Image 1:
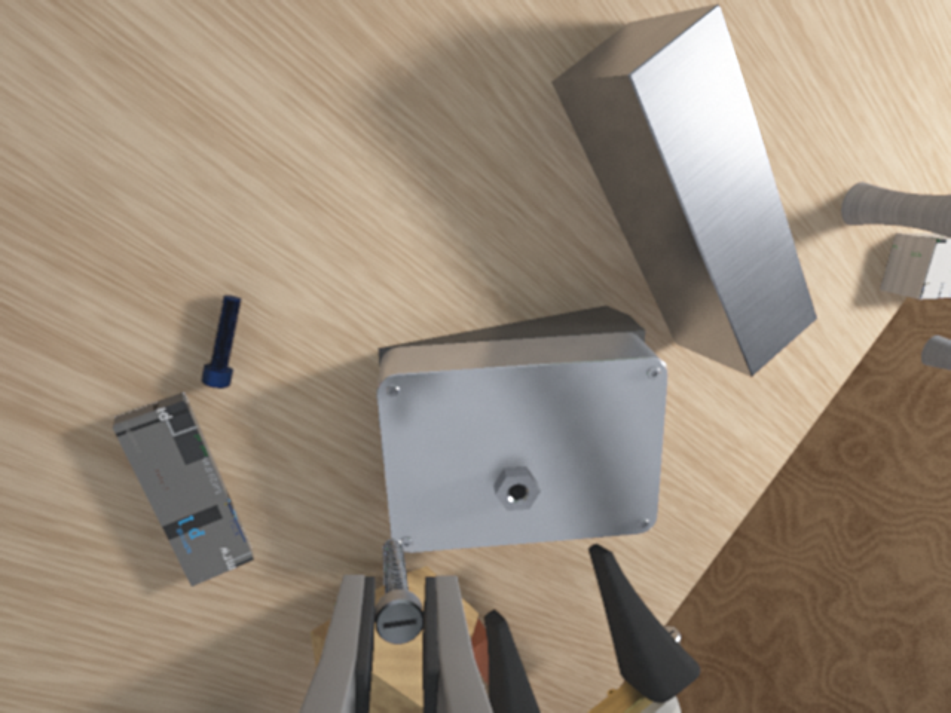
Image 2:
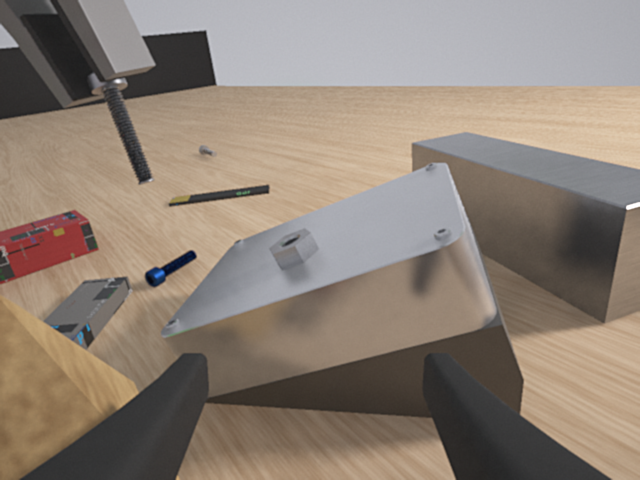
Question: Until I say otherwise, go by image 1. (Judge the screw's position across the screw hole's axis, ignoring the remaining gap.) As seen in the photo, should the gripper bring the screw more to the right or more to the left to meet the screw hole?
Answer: It should bring it more to the right.
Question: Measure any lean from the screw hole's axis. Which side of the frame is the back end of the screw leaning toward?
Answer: Right
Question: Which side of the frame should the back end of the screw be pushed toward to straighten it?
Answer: Left
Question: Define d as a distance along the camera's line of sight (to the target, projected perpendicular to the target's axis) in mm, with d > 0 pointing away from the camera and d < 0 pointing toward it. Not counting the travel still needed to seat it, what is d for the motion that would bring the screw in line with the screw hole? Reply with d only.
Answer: 10.6
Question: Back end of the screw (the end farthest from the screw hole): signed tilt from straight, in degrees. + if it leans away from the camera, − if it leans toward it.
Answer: -10°
